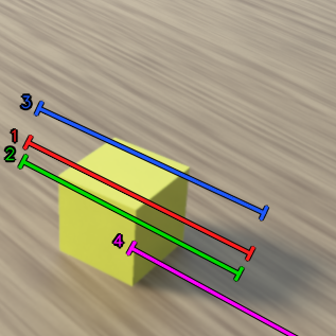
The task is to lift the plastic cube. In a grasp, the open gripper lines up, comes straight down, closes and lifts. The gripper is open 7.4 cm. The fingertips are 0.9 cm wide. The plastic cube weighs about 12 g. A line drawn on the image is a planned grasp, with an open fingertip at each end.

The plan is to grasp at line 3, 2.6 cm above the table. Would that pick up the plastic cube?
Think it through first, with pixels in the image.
Open fingertips: (38, 108) and (263, 213)
Way in: clear.
Between the pads: nothing. They close 0.2 cm short of it.
Answer: No.
